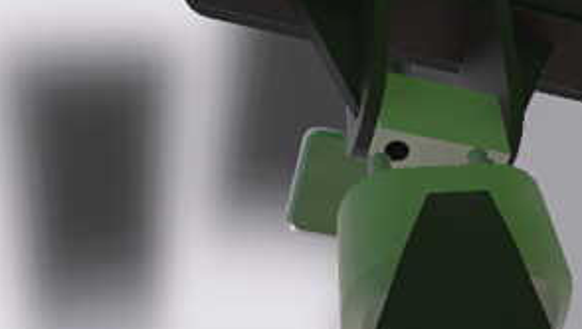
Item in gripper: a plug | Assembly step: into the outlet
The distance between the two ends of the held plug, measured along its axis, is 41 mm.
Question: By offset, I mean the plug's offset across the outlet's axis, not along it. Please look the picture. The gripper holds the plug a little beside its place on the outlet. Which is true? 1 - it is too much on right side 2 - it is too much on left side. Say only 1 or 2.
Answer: 2
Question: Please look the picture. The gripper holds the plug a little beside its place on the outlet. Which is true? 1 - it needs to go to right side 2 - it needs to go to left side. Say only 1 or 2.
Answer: 1
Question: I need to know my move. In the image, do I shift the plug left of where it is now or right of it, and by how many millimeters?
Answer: Right of it, 2.4 mm
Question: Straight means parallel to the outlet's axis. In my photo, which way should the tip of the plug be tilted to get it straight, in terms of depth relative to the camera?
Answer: Away from the camera
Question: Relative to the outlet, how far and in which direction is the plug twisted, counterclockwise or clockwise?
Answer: It's twisted 13° counterclockwise.
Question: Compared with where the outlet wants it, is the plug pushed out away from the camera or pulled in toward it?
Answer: Pulled in
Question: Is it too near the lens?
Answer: Yes
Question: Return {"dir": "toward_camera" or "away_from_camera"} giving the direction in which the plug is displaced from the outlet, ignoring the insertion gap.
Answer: {"dir": "toward_camera"}
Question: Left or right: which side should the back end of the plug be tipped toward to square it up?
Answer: Left
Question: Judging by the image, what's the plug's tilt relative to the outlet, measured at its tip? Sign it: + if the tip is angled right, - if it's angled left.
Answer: -4°
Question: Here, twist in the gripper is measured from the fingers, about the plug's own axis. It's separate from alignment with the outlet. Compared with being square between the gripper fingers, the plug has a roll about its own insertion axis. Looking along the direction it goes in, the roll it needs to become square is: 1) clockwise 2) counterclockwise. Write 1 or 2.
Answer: 2
